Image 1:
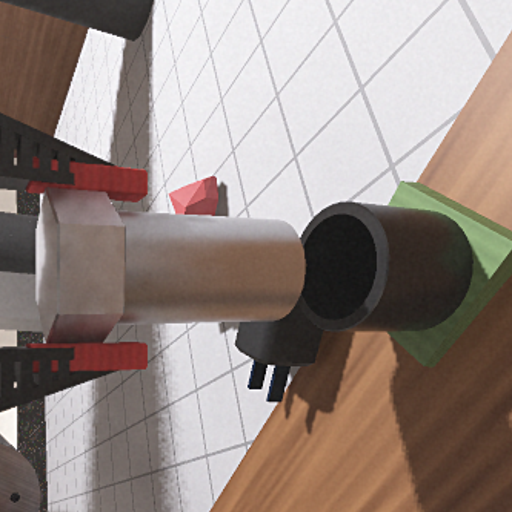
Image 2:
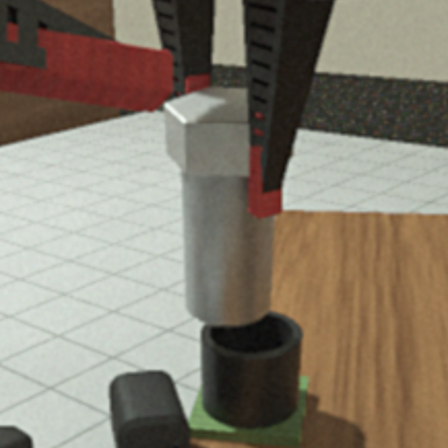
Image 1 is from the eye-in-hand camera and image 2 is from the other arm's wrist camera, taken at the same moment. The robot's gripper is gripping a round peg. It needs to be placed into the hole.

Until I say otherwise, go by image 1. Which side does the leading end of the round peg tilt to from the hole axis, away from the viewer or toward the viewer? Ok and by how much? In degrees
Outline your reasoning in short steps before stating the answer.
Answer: Leading end at (277, 270)
50 mm back along its center line: (110, 268)
If it were straight, that would be at (110, 263)
The difference has a component of 0.3 px away from the viewer
At about 1.15 px/mm, that's 0.3 / 1.15 = 0.3 mm
Its back end leans asin(0.3 / 50) = 0° that way
Final answer: 0°
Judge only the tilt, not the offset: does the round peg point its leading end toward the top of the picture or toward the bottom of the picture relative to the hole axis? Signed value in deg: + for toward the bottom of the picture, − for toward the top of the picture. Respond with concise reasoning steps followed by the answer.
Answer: Leading end at (277, 270)
50 mm back along its center line: (110, 268)
If it were straight, that would be at (110, 263)
The difference has a component of 5.0 px toward the bottom of the picture
At about 3.97 px/mm, that's 5.0 / 3.97 = 1.3 mm
Its back end leans asin(1.3 / 50) = 1° that way, so its leading end points toward the top of the picture
Final answer: -1
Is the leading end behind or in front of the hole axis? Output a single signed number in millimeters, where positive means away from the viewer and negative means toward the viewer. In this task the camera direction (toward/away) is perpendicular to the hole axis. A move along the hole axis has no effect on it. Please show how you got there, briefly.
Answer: Image 1: leading end at (277, 270), hole at (333, 267)
Image 2: leading end at (228, 308), hole at (251, 332)
Let g be the gap along the axis, d the offset away from image 1's camera, and s the offset downward in image 1
s ≈ 1.6 mm
In image 1 it looks 14.8 mm out along the axis: 0.74 g + 0.67 d - 0.01 s = 14.8
In image 2 it looks 7.8 mm out along the axis: 0.87 g - 0.18 d - 0.45 s = 7.8
Solving: g = 11.7 mm, d = 9.2 mm
Final answer: 9.2
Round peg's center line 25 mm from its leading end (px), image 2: (228, 239)
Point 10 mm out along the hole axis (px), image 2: (251, 306)
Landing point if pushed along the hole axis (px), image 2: (227, 338)
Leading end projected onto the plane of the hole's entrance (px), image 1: (310, 272)
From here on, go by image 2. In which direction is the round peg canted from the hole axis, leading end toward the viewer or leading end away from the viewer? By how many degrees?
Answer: Away, 1°
